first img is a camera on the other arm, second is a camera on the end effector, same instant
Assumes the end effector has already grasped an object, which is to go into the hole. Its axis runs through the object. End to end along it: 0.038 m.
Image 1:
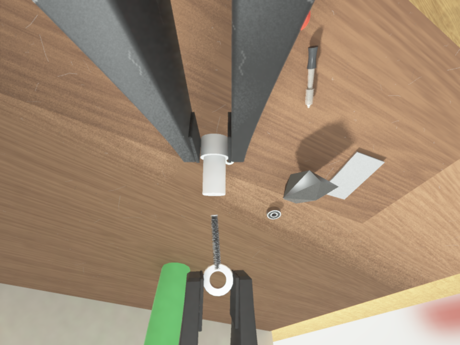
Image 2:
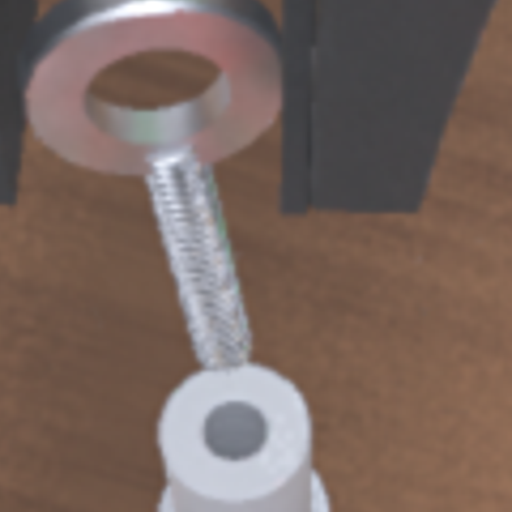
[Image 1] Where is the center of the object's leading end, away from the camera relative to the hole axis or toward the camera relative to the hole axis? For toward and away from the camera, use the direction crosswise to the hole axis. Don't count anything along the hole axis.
Away

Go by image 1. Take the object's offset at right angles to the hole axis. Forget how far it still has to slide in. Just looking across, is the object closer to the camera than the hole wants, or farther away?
farther away

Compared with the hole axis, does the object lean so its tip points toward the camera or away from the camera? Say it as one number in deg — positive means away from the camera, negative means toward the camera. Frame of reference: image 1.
-4

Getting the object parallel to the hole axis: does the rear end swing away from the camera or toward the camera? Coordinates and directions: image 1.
Toward

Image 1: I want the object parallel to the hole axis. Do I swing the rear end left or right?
Left

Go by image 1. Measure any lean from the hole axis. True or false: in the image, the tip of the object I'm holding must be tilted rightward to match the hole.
True
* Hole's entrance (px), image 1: (214, 194)
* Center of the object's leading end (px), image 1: (214, 214)
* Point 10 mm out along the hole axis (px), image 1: (213, 215)
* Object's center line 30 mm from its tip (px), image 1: (217, 277)
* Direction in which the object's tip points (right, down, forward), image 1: [-0.07, -0.99, 0.09]
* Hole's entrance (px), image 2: (234, 428)
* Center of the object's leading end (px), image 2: (224, 350)
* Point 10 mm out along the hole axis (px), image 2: (229, 372)
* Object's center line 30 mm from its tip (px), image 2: (157, 89)
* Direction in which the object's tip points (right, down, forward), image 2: [0.06, 0.49, 0.87]
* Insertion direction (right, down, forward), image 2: [-0.02, 0.43, 0.90]
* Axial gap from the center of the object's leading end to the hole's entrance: 10 mm
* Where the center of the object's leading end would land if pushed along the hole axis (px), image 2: (230, 406)
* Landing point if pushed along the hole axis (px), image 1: (214, 195)

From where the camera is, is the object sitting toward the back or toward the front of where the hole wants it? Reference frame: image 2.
back

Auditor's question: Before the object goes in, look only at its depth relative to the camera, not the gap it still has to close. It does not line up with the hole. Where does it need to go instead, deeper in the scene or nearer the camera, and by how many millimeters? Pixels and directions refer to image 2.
Nearer the camera, 2 mm
